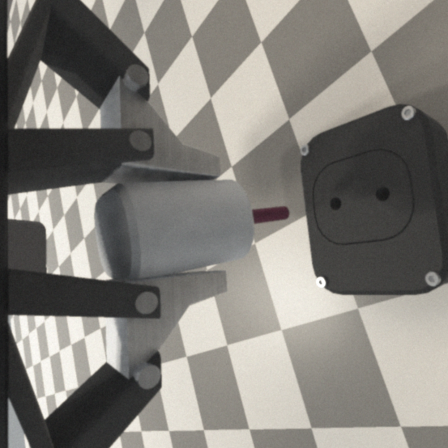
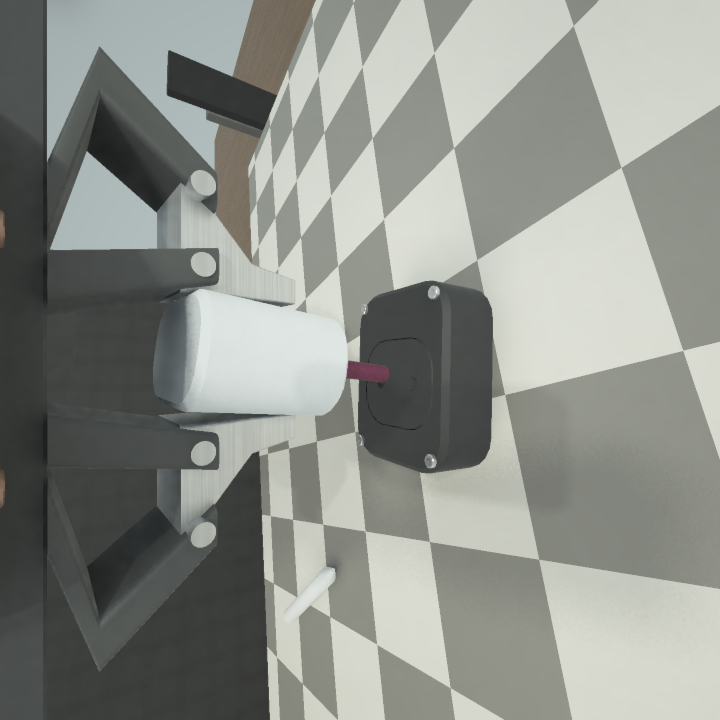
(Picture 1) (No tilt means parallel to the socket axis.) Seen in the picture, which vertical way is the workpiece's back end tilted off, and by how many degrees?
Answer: Down, 6°
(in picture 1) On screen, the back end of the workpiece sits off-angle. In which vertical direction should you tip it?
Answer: Up
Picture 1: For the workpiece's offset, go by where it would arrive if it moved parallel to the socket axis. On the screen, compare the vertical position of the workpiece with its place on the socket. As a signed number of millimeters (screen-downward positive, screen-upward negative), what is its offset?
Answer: +6.9 mm
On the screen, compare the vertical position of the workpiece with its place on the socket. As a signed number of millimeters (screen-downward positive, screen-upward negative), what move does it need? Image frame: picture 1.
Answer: -6.9 mm
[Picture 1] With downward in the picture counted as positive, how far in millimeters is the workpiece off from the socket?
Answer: +6.9 mm
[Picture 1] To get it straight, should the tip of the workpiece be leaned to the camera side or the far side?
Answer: Lean it 8° to the far side.
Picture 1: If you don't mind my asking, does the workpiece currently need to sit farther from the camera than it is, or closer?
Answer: closer
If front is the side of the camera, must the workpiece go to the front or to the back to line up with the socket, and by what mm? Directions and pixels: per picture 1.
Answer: To the front, 19.1 mm.
